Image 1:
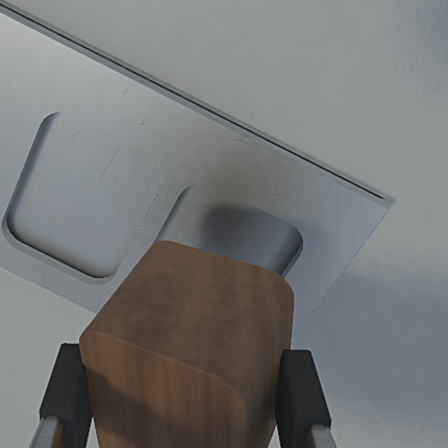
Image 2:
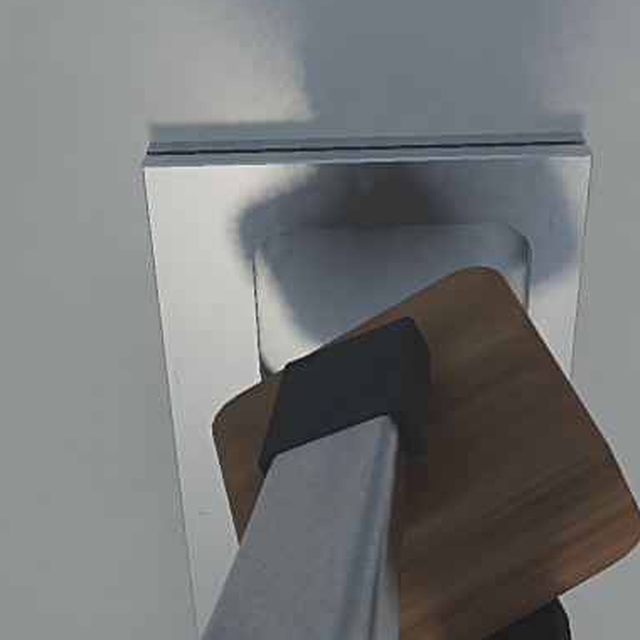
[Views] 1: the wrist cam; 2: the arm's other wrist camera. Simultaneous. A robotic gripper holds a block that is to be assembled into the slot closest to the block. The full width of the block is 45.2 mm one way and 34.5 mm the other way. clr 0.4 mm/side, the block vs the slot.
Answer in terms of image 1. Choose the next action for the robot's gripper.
Tilt the block's tail end 16.5 deg right and 11.2 deg towards the camera, pivoting on its leading end. Turn it 25.4 deg clockwise, as seen from its tail end. Move the block 3.9 mm left and 1.0 mm away from the camera. Then guide it straight in.
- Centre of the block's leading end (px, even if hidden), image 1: [218, 326]
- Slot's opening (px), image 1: [212, 270]
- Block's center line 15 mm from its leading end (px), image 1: [191, 375]
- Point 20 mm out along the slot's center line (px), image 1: [203, 316]
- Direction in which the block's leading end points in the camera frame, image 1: [0.46, -0.49, 0.74]
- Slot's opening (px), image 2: [393, 317]
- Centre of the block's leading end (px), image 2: [389, 395]
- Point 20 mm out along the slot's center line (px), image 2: [402, 394]
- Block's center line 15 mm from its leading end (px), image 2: [426, 482]
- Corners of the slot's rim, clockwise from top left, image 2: [250, 230], [534, 221], [522, 395], [262, 407]
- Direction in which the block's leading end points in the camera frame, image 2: [-0.34, -0.56, 0.75]
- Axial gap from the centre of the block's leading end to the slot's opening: 24.1 mm
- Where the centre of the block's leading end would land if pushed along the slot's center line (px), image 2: [380, 301]
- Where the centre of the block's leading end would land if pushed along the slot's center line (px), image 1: [226, 269]
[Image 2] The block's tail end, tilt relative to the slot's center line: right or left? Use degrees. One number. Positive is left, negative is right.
-14.6
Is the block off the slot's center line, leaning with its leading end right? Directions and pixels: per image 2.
No
